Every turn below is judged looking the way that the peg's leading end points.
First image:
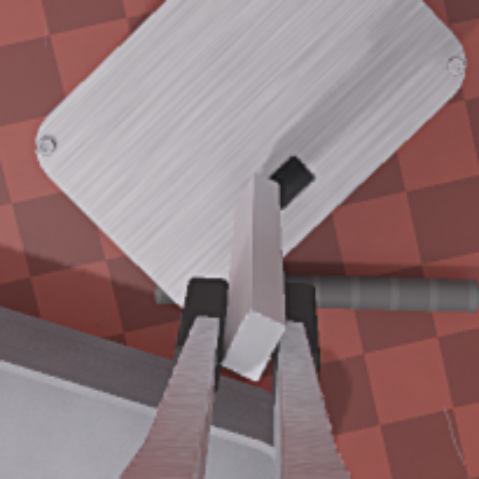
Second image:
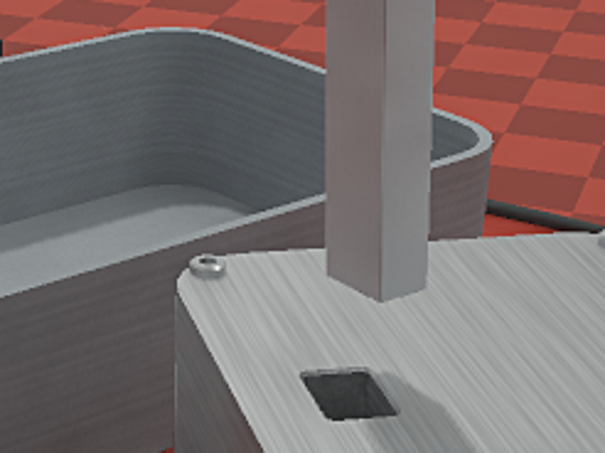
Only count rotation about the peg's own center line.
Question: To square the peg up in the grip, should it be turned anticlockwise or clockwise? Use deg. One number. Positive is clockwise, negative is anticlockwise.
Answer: -23.0
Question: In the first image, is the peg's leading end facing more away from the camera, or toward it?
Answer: Away
